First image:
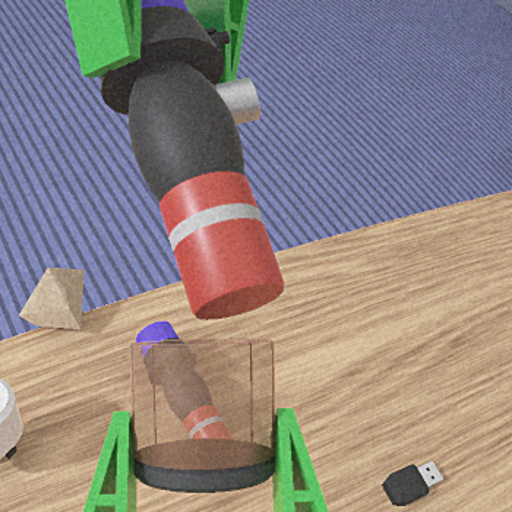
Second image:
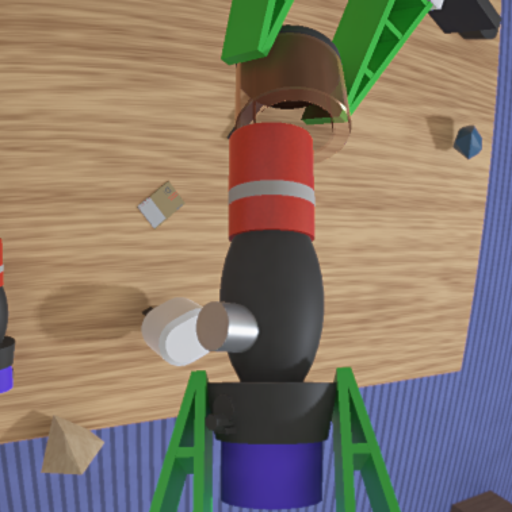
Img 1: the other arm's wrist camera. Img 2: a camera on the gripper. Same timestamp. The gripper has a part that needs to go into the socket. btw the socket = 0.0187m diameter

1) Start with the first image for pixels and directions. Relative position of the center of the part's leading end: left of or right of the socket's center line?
right

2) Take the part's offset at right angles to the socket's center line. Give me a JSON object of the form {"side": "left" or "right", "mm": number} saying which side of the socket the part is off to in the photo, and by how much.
{"side": "right", "mm": 7.3}
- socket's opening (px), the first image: [201, 341]
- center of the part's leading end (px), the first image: [239, 302]
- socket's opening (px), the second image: [293, 130]

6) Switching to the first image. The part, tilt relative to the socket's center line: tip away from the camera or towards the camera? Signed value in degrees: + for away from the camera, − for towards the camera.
-15

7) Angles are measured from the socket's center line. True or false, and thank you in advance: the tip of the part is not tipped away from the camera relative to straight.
True
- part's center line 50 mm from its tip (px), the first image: [167, 91]
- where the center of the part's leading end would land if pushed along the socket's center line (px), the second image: [269, 116]
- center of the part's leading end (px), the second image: [270, 137]
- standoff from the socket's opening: 7.1 mm
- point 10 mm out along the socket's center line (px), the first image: [200, 288]

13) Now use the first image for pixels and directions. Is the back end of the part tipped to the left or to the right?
left

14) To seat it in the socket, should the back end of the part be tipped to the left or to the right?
right
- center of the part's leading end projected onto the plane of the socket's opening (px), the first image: [240, 340]
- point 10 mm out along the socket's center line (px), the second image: [295, 161]
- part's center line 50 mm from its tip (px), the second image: [271, 366]

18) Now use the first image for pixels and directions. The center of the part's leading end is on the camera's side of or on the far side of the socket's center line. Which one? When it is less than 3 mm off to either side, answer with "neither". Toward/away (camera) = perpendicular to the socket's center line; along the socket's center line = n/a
neither

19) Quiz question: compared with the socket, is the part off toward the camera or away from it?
Away from it
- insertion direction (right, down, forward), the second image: [-0.01, -0.93, 0.36]
